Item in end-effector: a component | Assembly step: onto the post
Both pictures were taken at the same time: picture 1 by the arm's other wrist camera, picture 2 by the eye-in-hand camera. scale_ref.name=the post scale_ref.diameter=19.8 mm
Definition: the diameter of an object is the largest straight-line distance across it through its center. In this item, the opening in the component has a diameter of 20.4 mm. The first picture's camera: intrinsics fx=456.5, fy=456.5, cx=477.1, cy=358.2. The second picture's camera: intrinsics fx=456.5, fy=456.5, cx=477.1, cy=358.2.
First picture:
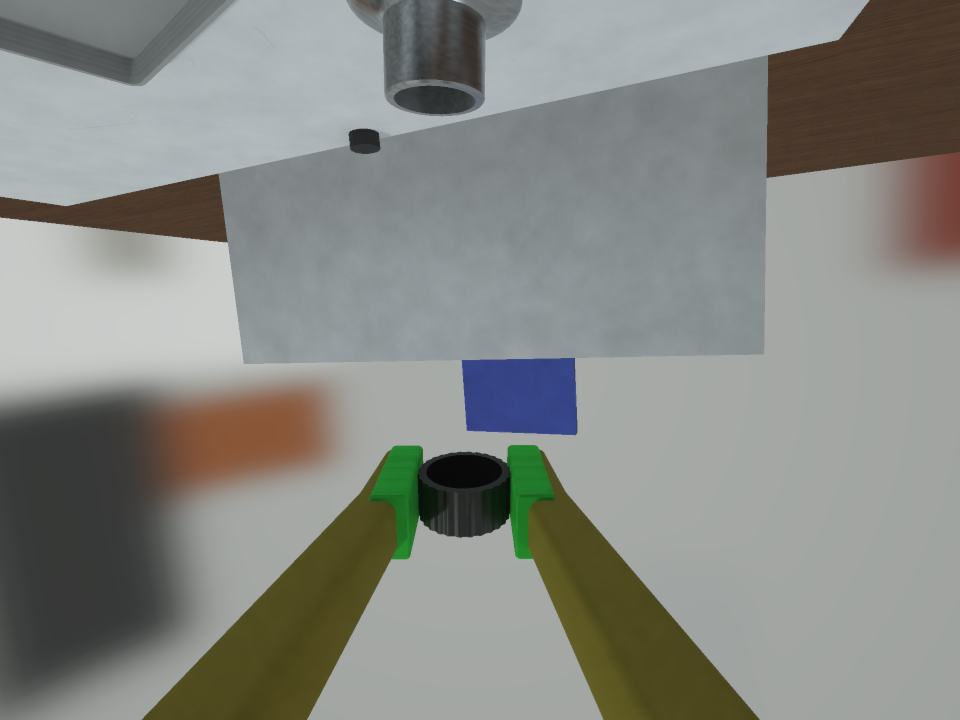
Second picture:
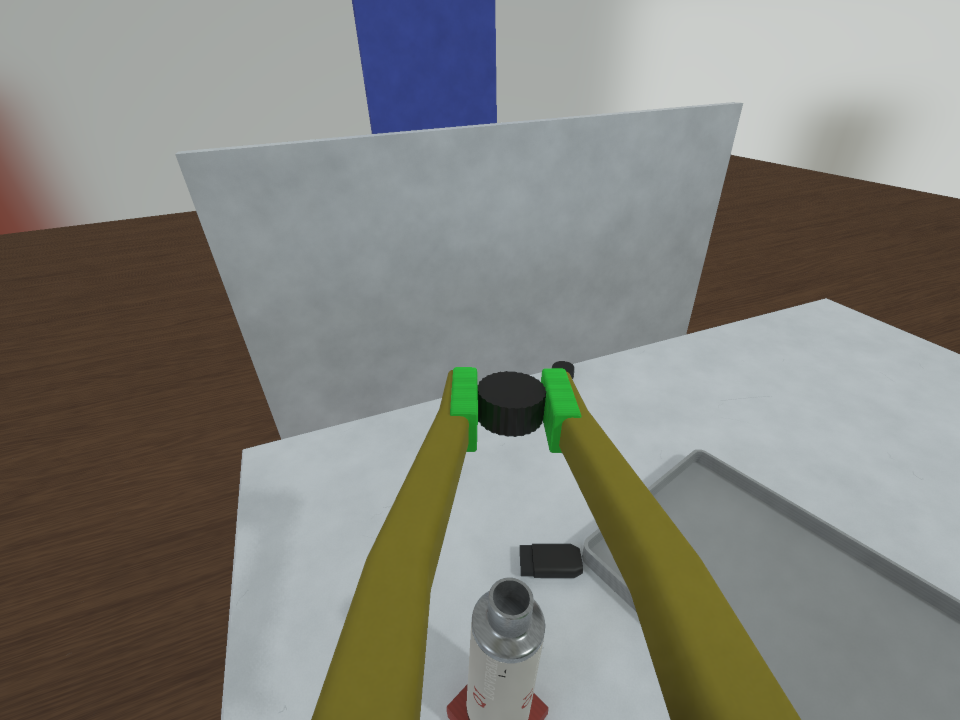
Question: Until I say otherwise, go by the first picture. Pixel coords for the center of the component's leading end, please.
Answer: (464, 470)
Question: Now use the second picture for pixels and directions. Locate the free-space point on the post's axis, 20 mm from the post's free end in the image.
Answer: (515, 567)
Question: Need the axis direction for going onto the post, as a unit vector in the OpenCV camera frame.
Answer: [-0.04, 0.88, 0.48]
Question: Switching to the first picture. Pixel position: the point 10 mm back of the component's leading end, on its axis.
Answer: (464, 504)
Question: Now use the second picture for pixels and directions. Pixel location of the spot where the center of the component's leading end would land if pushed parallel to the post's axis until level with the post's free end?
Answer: (495, 566)
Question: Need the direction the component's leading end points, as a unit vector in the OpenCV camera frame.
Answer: [-0.02, 0.88, 0.48]
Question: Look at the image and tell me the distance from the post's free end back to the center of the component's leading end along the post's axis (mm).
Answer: 85.9 mm
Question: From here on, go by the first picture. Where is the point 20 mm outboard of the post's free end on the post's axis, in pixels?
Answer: (435, 206)
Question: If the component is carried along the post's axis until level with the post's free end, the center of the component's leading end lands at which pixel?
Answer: (467, 124)
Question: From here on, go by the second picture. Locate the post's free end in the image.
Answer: (511, 597)
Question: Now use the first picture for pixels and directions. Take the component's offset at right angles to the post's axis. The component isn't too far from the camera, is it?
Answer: Yes, it is.
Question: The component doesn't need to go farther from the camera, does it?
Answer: No, it doesn't.
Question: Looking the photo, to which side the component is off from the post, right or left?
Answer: Right
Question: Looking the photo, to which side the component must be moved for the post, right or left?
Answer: Left
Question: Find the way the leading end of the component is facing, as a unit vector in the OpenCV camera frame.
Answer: [0.00, -0.98, -0.20]
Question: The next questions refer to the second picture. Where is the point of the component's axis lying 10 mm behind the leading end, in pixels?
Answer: (511, 393)
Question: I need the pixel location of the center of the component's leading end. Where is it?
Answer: (509, 415)
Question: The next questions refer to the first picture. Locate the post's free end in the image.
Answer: (435, 101)
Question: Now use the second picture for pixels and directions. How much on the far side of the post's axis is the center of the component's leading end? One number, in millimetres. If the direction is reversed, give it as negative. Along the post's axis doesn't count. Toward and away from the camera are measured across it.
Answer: 13.8
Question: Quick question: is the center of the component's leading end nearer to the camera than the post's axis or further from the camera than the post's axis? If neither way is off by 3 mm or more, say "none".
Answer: Further
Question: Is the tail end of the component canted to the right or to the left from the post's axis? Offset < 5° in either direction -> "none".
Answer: none
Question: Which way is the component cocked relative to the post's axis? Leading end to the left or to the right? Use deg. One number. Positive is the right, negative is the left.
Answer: 1
